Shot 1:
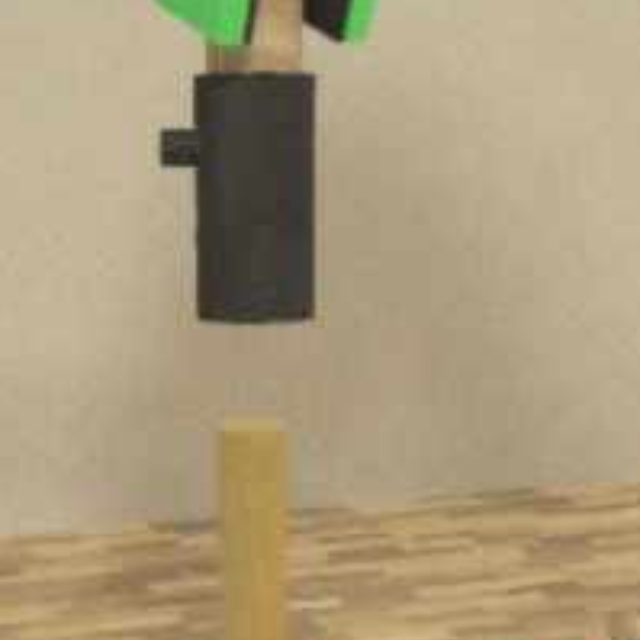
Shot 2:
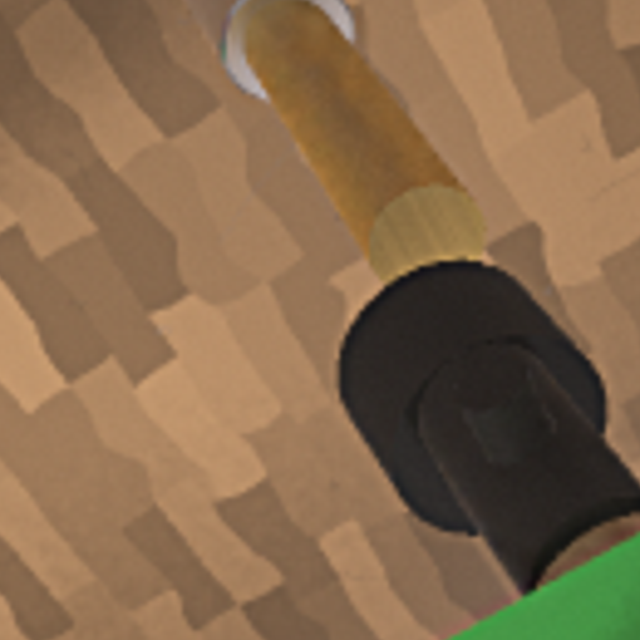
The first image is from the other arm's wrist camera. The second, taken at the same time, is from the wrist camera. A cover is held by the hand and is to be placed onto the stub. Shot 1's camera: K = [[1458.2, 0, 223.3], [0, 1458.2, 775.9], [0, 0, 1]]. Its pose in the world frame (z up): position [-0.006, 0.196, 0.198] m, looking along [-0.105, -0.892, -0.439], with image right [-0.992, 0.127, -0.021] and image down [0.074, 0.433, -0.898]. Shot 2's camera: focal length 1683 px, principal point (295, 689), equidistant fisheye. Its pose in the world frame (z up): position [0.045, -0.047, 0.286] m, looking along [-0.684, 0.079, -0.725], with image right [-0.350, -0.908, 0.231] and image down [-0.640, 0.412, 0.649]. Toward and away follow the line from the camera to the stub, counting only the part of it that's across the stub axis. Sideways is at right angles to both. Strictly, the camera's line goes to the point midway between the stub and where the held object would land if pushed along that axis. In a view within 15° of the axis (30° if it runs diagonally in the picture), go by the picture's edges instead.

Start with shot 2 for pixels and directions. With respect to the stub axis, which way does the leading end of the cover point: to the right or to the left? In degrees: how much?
4° left
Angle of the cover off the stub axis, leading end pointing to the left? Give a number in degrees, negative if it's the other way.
4
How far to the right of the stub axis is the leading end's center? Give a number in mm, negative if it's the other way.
-5.0
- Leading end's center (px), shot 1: (255, 319)
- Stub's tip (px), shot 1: (251, 424)
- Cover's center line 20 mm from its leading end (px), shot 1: (255, 193)
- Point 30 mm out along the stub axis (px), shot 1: (249, 248)
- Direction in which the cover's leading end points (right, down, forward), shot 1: [0.01, 0.93, 0.37]
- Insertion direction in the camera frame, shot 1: [0.02, 0.90, 0.44]
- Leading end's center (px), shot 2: (439, 356)
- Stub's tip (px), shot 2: (427, 241)
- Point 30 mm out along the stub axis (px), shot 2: (528, 392)
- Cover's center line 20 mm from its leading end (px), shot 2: (527, 472)
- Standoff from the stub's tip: 19.1 mm
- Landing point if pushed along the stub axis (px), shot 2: (382, 263)
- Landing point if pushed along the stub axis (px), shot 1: (257, 431)
